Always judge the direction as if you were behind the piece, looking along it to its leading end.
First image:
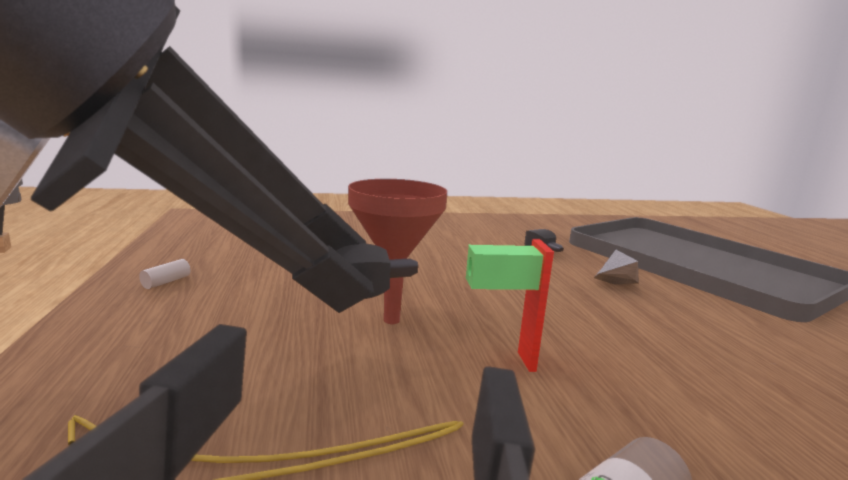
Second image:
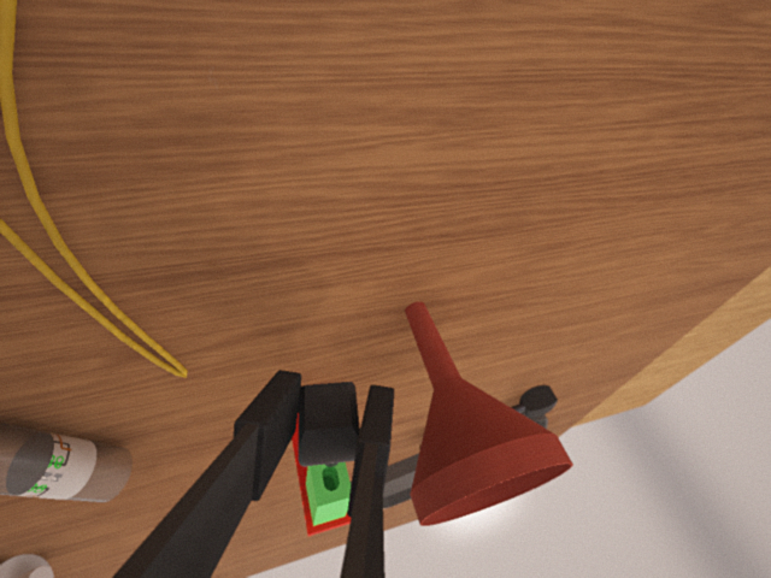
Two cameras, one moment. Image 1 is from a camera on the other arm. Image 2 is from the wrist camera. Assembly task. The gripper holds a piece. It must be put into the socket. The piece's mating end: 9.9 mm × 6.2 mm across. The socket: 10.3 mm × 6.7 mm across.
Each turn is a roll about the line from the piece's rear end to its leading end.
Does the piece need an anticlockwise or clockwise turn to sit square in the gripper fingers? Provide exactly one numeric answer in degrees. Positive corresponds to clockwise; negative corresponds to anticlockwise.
+15
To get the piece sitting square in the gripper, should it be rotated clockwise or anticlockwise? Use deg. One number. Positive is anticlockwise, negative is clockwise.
-15
